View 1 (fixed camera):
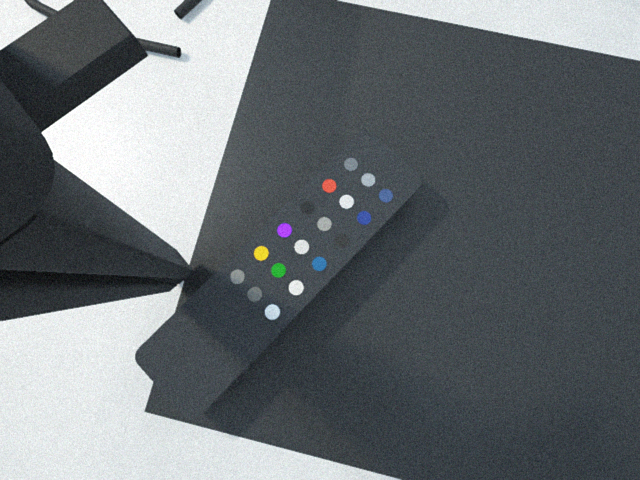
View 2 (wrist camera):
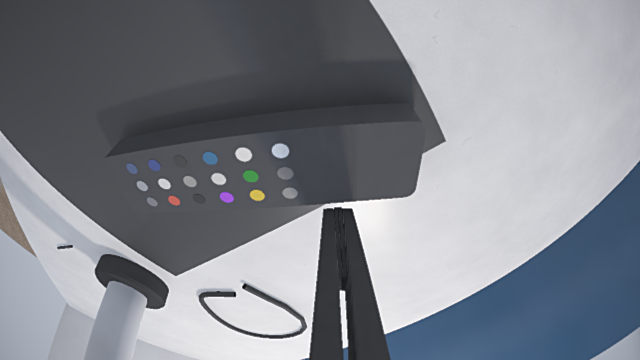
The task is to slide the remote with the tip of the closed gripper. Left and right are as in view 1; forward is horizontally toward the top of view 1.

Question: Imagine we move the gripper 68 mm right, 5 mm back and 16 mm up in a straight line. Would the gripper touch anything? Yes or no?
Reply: Yes
